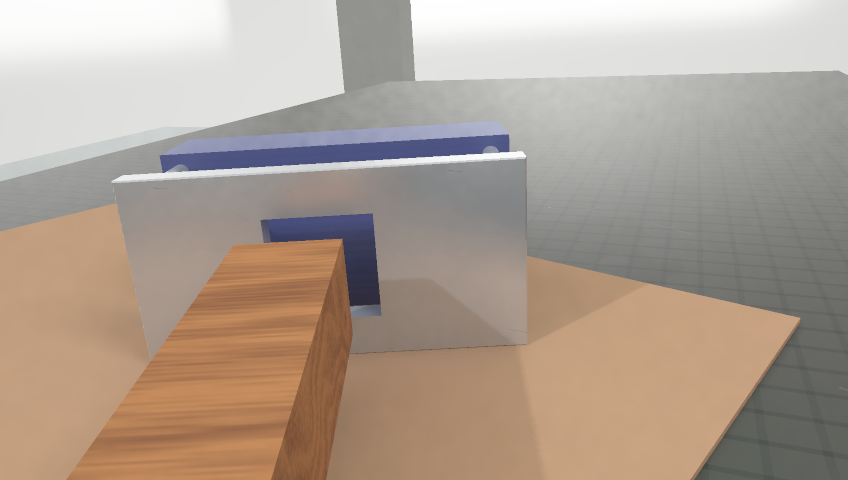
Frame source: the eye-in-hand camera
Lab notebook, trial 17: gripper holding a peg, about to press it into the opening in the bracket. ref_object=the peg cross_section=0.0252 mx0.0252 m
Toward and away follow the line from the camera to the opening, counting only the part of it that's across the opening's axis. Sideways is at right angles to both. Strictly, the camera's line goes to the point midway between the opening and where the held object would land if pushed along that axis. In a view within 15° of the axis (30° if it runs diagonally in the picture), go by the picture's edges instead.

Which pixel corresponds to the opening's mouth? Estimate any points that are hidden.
(322, 269)
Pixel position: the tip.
(296, 288)
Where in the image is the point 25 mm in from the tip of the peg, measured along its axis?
(274, 343)
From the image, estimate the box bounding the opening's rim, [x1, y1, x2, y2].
[260, 213, 381, 321]
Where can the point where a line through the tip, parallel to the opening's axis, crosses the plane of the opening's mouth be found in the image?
(305, 266)
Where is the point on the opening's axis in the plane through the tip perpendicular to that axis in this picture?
(314, 291)
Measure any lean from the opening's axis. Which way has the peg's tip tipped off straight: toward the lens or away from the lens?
Toward the lens, by 2°.
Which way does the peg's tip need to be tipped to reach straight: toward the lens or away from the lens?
Away from the lens, by 2°.
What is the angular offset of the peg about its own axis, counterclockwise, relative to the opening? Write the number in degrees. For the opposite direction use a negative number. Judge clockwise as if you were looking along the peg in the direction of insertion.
0
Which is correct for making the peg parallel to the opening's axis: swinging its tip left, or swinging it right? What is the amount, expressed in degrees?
1° right
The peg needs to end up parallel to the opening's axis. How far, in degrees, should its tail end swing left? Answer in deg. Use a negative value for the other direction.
1
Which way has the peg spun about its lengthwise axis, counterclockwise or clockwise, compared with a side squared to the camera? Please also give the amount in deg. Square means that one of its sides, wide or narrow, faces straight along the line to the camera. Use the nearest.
27° counterclockwise
